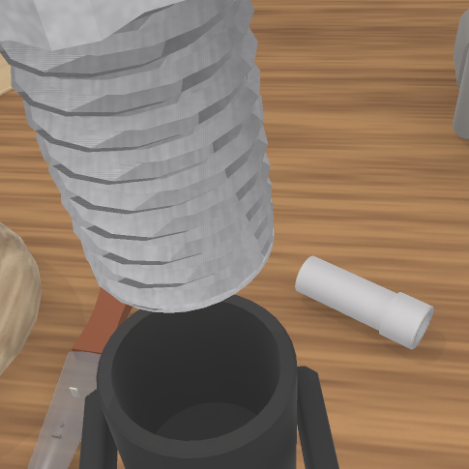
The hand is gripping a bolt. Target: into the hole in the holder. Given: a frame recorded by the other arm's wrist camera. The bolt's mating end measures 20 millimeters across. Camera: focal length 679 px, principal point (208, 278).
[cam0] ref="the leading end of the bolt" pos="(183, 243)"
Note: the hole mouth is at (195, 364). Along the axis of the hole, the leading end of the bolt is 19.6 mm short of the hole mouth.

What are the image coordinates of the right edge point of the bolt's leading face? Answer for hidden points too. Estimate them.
(267, 224)

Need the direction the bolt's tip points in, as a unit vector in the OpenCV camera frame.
[0.15, 0.64, 0.75]

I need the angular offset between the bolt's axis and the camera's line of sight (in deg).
45

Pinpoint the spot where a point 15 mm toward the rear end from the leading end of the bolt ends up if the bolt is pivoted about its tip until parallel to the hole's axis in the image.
(163, 123)

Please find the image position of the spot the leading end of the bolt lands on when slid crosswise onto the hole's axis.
(175, 254)

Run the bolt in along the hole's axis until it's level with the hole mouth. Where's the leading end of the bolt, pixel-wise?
(201, 353)

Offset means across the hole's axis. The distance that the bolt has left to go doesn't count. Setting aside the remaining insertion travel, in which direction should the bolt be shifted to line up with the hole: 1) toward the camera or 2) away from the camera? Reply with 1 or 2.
1

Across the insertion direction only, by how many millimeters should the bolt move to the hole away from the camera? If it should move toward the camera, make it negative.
-2 mm

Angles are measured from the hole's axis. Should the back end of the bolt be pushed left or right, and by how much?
Right, 4°

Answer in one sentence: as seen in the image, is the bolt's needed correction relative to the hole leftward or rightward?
Its needed correction is leftward.

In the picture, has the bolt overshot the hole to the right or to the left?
It has overshot to the right.

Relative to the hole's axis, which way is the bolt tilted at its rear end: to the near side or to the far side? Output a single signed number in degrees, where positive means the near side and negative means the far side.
1
